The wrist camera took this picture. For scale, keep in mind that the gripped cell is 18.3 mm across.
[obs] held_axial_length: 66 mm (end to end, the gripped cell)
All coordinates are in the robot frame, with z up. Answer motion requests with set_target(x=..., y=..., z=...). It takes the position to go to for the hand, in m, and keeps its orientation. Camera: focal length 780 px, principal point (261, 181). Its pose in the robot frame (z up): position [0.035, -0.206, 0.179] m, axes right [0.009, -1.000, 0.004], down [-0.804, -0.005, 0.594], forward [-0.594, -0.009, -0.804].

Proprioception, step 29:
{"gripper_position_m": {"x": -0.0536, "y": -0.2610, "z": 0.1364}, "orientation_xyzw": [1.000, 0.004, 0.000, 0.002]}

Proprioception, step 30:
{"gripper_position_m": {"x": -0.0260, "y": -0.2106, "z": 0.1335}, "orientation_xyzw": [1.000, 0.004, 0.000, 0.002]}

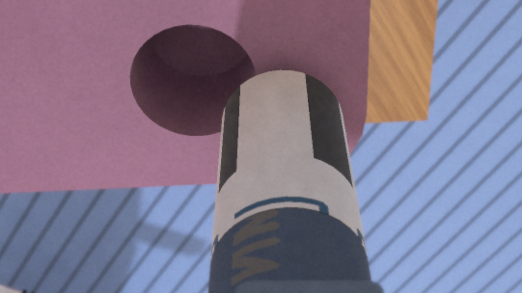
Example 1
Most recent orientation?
[1.000, 0.004, 0.000, 0.002]

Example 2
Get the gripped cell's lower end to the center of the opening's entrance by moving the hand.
set_target(x=-0.0202, y=-0.1973, z=0.1315)

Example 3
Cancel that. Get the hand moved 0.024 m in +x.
set_target(x=-0.0020, y=-0.2106, z=0.1335)
